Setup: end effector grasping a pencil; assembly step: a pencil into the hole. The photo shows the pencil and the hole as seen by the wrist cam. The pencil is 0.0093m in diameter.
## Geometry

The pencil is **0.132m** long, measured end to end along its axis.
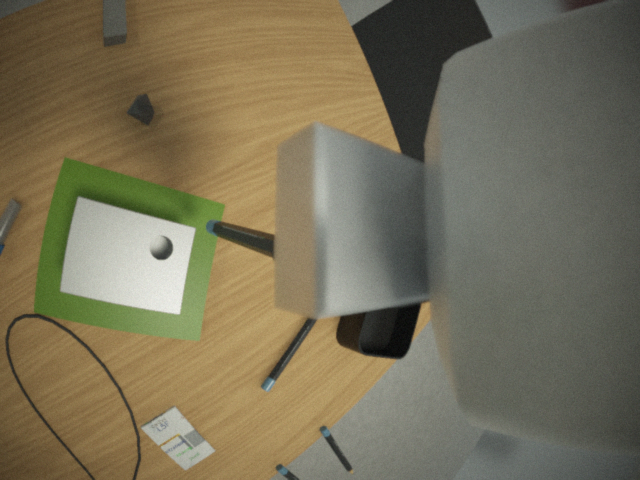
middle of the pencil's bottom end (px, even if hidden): (212, 226)
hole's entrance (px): (161, 248)
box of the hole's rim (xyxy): [149, 235, 173, 260]
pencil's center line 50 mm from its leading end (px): (245, 237)
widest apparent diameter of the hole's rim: 25 px
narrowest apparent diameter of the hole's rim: 24 px
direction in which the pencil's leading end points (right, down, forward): [-0.62, -0.14, 0.77]
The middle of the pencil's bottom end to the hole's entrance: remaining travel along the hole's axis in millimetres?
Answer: Can't tell exactly when looking along the axis: probably 0 to 16 mm. A look from the side would help.
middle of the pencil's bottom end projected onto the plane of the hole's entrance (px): (211, 226)
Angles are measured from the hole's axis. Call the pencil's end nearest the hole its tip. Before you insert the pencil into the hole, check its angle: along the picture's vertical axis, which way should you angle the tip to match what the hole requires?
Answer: Down
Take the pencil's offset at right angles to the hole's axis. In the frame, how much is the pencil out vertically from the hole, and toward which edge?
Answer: 13.2 mm, toward the top edge
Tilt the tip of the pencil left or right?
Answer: Right
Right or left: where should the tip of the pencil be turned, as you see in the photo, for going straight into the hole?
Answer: right
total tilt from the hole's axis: 8.4°
